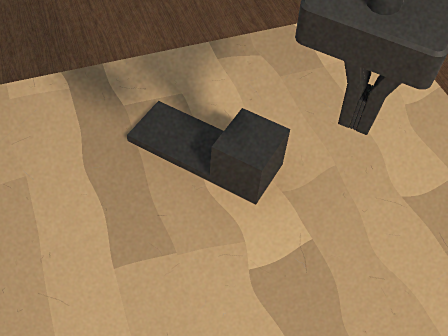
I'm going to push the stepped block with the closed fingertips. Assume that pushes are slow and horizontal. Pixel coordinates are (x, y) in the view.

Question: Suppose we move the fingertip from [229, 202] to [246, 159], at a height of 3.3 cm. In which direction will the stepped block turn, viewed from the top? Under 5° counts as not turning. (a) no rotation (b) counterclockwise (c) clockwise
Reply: b

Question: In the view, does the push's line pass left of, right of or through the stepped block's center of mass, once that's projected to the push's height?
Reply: Right of it
